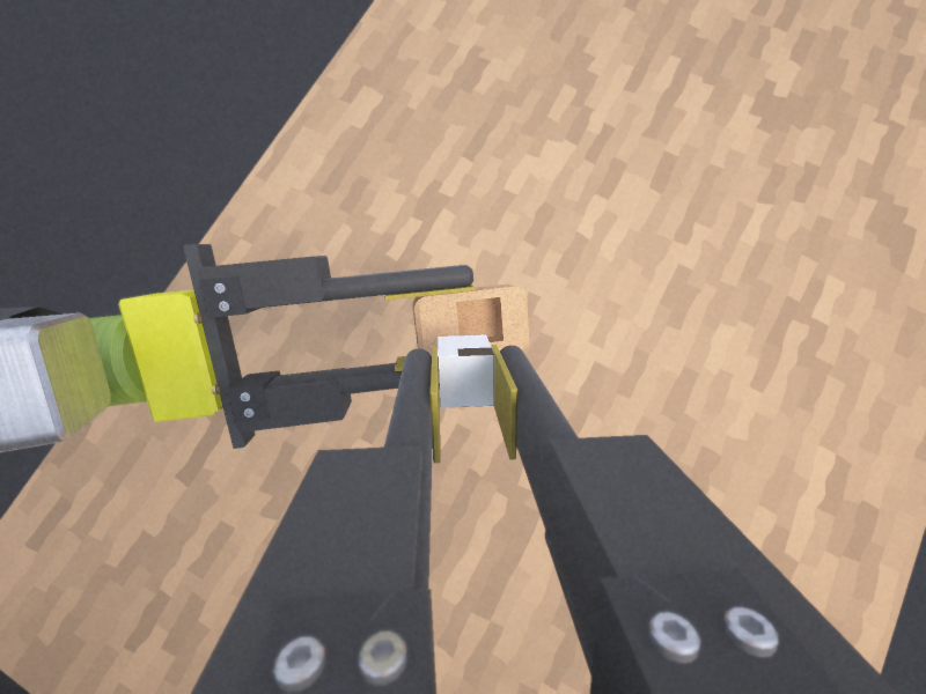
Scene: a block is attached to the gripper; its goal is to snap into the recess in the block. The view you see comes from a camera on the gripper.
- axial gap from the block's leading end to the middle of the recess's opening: 29.8 mm
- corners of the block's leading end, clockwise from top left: [437, 336], [486, 334], [486, 379], [439, 381]

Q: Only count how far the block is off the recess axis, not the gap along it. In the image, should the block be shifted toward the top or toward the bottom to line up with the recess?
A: Toward the top

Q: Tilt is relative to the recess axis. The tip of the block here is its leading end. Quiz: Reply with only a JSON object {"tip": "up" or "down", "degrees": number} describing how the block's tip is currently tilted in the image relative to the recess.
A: {"tip": "up", "degrees": 4}

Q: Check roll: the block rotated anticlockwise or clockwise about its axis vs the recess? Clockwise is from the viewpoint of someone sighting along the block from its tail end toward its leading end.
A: clockwise

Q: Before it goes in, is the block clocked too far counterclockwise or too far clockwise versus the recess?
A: clockwise
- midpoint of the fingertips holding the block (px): [465, 372]
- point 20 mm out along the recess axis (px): [490, 329]
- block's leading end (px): [462, 358]
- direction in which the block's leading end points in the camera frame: [-0.06, -0.29, 0.96]

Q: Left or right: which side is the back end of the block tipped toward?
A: Left

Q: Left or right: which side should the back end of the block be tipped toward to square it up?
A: Right
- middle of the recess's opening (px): [480, 321]
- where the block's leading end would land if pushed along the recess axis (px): [451, 342]
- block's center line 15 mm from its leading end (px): [464, 371]

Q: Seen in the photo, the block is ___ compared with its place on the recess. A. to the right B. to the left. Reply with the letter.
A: B

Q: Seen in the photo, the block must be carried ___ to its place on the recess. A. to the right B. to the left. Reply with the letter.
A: A
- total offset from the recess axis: 16.9 mm
